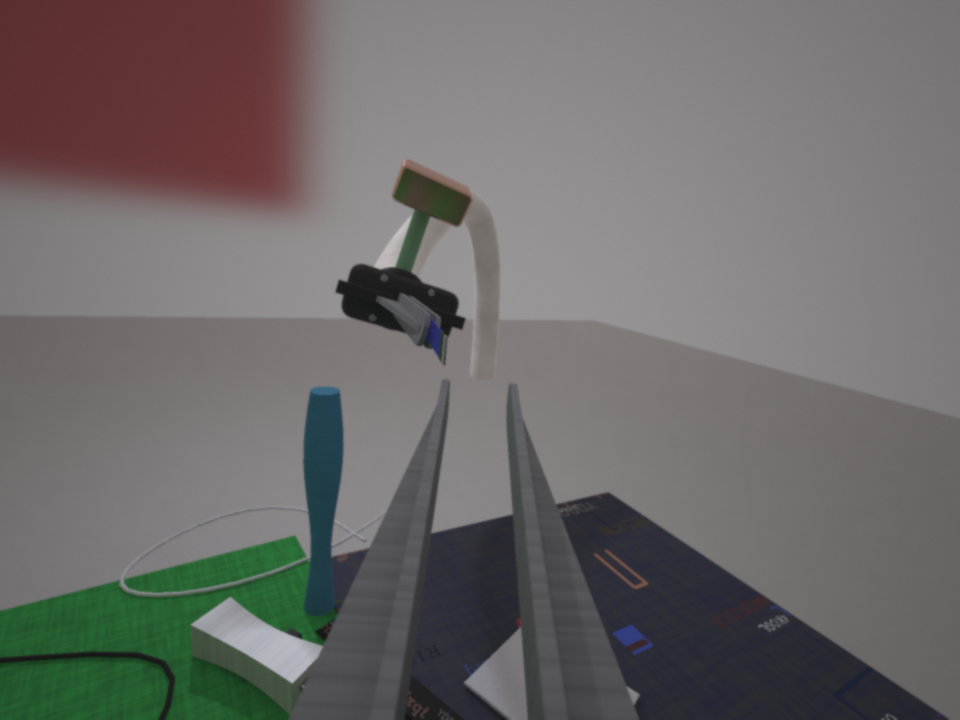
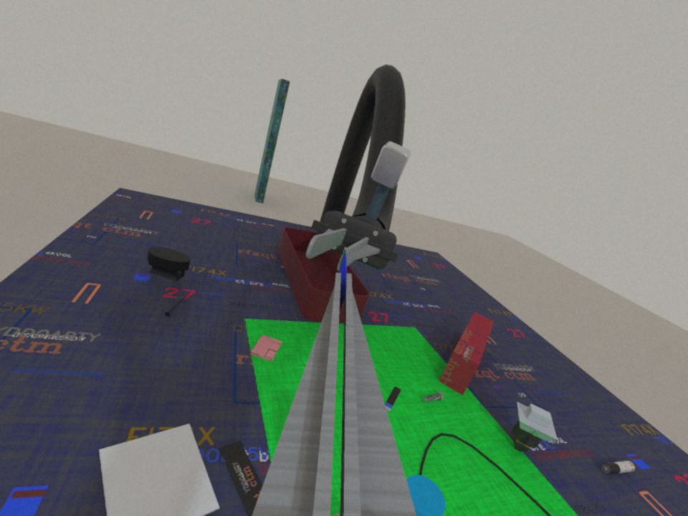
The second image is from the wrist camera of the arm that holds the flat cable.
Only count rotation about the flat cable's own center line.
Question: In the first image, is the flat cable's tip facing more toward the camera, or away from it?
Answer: toward
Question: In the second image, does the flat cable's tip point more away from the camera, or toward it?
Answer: away
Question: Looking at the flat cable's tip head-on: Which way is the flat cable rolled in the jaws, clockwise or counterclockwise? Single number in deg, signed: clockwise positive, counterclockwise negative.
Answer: -13
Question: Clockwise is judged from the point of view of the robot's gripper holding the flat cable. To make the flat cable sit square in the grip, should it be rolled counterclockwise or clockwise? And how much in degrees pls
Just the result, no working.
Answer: counterclockwise, 13°
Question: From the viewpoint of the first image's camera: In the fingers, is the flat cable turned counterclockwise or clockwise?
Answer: counterclockwise
